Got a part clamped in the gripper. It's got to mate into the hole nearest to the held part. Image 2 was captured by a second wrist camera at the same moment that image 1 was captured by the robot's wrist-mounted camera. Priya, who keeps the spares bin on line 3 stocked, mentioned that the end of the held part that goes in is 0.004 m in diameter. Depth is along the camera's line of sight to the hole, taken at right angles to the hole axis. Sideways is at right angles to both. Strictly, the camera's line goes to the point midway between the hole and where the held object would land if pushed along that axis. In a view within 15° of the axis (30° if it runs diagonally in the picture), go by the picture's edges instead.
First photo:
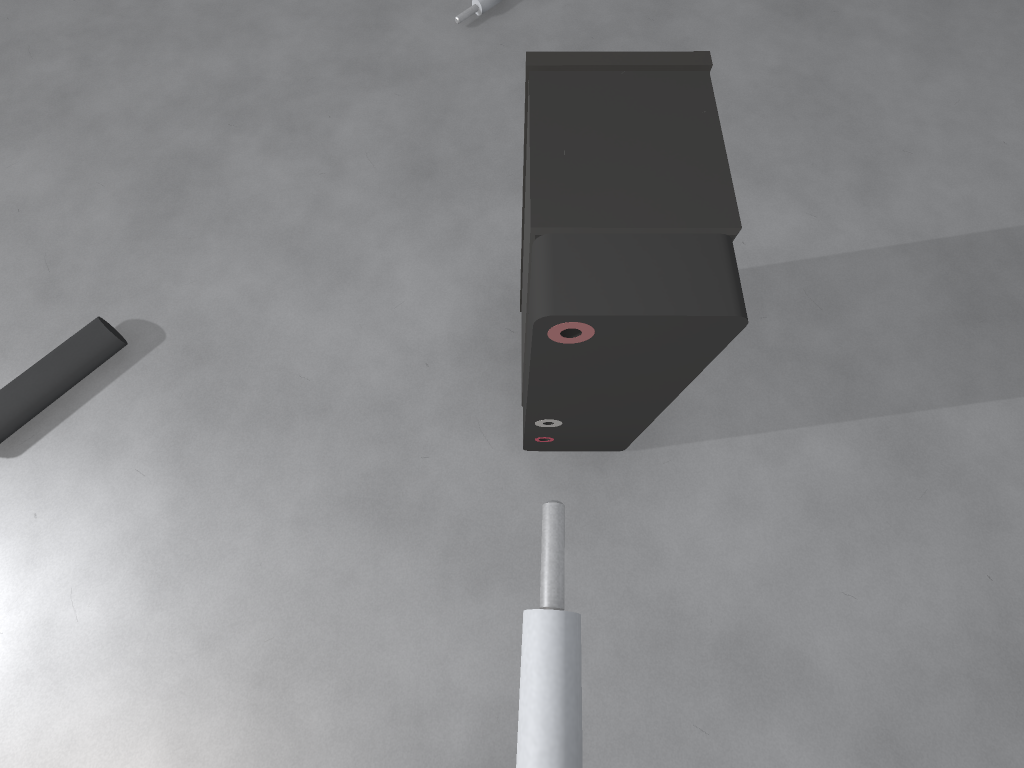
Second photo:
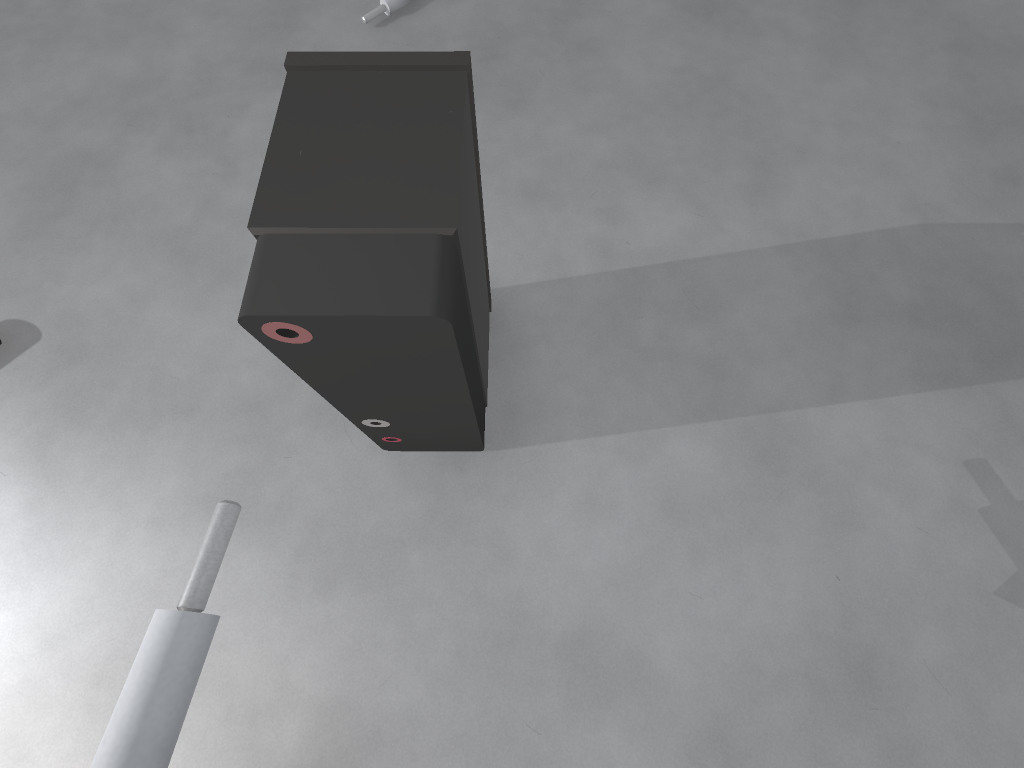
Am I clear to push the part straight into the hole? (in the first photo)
No. Swing the part's back end 2° right and 11° away from the camera, pivoting on its tip. Move the part 4.4 mm right. Then guide it straight in.
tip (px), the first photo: [553, 502]
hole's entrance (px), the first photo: [570, 333]
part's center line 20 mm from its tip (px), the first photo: [551, 626]
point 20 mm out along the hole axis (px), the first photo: [575, 427]
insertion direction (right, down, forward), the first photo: [0.01, -0.93, 0.36]
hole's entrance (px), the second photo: [287, 333]
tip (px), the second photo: [230, 502]
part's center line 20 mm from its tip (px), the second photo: [183, 626]
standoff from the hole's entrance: 34.0 mm
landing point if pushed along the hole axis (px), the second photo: [267, 334]
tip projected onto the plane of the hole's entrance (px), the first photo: [549, 334]
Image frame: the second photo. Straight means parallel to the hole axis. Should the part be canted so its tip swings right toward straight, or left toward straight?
Left
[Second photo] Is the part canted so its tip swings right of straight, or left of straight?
Right
